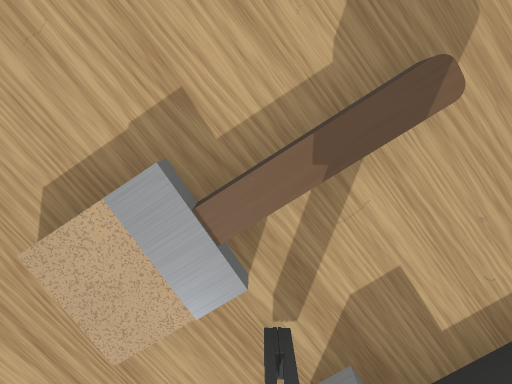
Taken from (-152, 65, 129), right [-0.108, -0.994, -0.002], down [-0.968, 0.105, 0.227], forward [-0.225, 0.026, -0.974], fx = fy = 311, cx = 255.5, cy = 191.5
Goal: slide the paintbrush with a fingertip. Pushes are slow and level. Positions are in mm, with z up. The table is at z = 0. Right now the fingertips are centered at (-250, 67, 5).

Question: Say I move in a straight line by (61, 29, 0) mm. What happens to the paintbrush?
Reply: It slides along with almost no turn.

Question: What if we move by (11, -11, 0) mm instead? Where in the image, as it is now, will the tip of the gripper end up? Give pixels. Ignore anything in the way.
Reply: (297, 315)
